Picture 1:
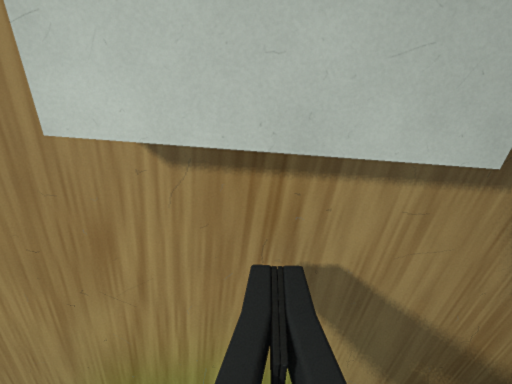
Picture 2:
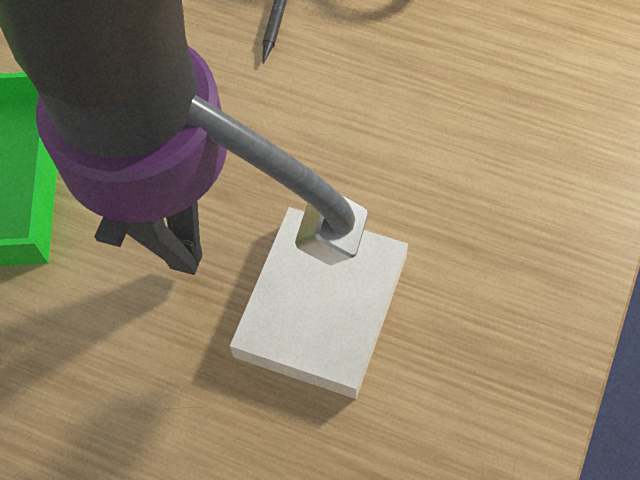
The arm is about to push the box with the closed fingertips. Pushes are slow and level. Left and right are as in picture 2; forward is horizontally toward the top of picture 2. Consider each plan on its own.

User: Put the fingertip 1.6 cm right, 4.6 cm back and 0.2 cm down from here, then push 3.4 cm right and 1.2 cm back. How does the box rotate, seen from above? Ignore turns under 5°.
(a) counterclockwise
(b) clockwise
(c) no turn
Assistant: a

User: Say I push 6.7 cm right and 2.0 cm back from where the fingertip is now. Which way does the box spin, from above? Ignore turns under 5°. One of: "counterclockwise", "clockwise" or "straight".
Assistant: straight

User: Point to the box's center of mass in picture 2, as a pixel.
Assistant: (321, 300)

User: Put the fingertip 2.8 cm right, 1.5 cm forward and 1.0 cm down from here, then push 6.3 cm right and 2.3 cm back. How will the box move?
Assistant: It slides, and turns clockwise by about 20° (seen from above).

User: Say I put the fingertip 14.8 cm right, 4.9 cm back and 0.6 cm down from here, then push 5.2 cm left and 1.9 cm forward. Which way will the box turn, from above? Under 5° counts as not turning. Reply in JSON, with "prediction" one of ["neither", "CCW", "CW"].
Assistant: {"prediction": "neither"}

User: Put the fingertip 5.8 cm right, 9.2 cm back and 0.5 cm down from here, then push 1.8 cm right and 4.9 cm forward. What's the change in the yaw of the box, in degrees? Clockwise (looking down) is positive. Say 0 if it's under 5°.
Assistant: 0

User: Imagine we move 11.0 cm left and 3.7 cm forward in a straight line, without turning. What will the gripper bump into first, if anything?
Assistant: The tray

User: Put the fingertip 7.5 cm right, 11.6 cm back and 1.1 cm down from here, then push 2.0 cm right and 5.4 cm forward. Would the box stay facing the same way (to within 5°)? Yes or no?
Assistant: No

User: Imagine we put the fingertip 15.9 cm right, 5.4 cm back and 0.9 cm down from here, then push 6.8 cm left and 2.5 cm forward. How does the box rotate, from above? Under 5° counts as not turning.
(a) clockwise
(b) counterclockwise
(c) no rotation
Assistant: c
